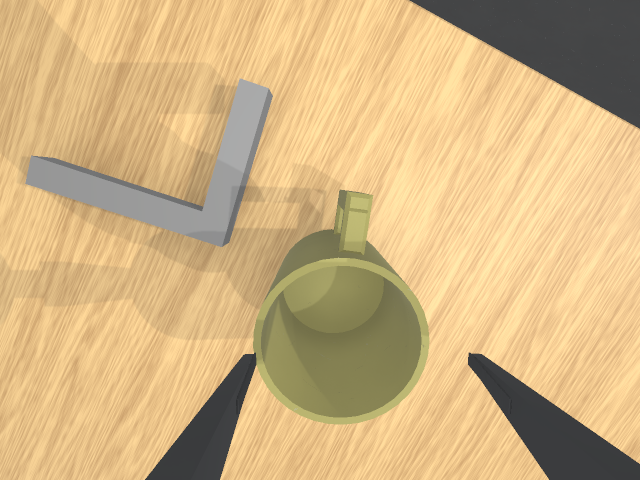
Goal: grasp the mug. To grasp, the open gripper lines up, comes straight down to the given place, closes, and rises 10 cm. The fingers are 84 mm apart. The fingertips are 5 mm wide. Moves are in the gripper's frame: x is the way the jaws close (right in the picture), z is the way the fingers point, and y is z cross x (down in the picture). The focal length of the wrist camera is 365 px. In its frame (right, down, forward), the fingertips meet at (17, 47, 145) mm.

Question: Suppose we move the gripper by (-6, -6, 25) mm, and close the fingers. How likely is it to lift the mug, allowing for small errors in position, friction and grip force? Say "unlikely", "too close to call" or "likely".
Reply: likely

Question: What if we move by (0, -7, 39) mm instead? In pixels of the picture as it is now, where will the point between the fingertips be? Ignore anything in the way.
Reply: (353, 307)

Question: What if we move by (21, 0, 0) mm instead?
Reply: (415, 358)

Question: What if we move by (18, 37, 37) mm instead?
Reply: (387, 392)

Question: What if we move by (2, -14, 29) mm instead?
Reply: (360, 301)
